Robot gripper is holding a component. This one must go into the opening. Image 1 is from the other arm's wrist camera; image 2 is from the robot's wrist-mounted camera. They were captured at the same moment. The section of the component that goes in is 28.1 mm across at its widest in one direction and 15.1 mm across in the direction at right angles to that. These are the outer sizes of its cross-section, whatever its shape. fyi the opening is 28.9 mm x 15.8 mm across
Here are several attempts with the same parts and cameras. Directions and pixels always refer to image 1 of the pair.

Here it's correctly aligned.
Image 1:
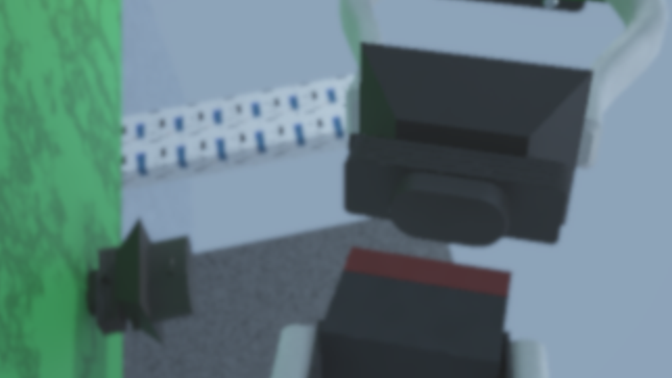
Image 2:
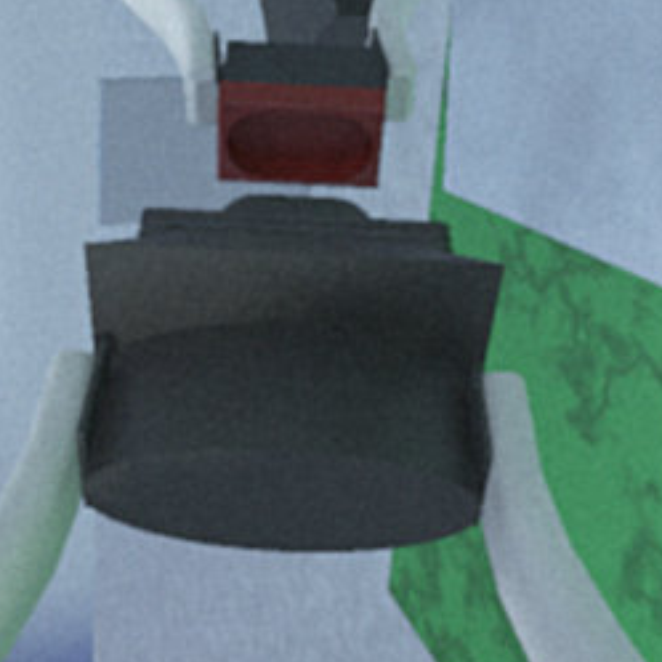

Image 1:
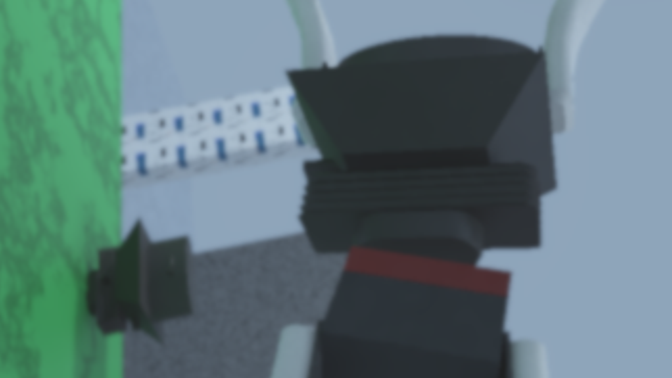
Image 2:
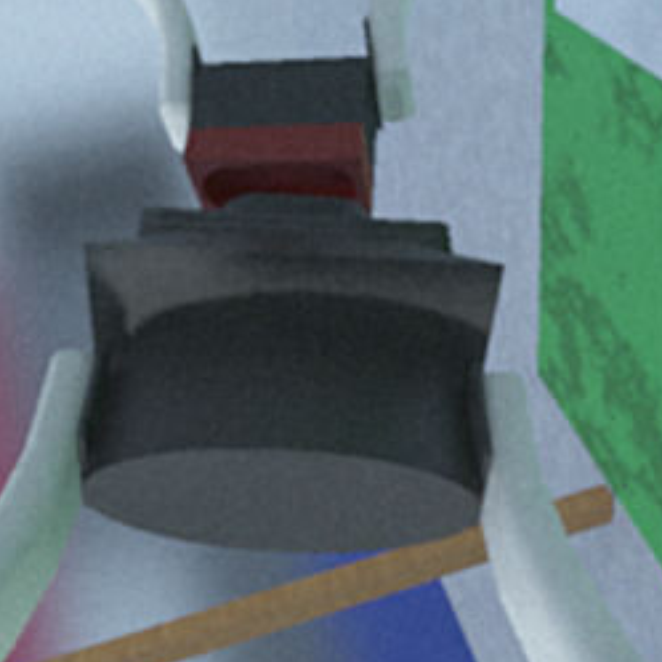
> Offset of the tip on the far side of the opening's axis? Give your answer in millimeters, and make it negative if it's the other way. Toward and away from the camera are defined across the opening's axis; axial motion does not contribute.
-1
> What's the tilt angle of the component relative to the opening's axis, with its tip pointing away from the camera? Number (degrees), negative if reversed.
16
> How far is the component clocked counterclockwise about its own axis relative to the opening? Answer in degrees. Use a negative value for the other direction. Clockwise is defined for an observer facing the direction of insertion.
-11
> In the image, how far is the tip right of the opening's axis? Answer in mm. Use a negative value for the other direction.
-4
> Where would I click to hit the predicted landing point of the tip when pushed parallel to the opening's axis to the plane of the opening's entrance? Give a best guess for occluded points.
(409, 284)
